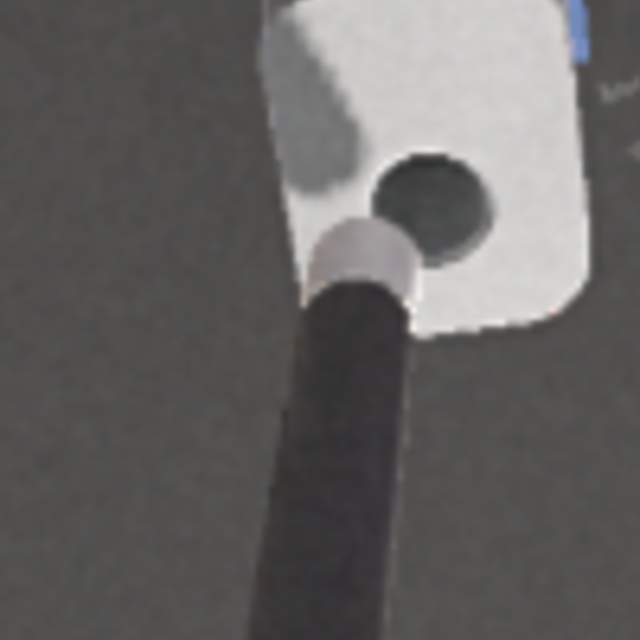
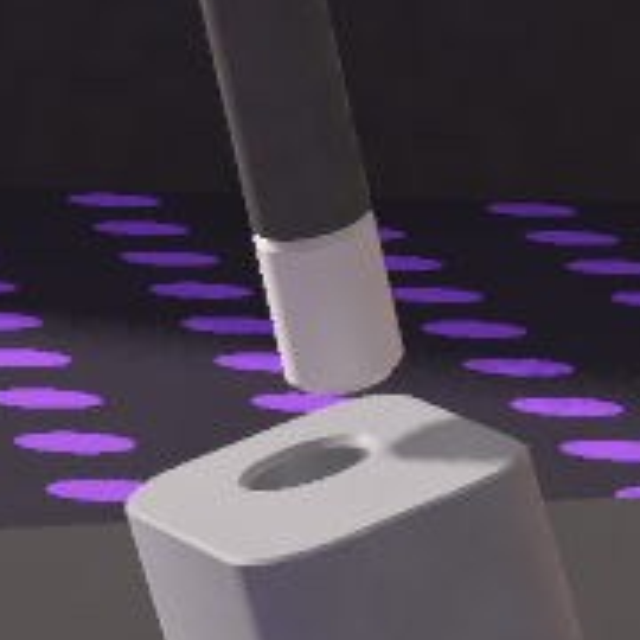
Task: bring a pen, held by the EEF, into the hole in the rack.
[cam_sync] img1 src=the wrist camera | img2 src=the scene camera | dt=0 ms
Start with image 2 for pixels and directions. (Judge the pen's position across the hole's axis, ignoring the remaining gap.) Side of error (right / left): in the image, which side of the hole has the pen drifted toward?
Right

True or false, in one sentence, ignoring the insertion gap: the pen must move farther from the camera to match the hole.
False, it must not move farther from the camera.

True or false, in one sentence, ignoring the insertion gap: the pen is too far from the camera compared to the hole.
True, it is too far from the camera.

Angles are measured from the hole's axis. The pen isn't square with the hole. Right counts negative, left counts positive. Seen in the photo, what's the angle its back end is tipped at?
-4°

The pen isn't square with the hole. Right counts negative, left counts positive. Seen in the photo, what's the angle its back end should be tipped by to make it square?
4°

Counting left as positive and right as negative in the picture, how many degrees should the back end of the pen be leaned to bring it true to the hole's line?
4°

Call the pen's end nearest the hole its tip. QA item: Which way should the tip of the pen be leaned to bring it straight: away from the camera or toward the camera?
The tip should be leaned 7° toward the camera.
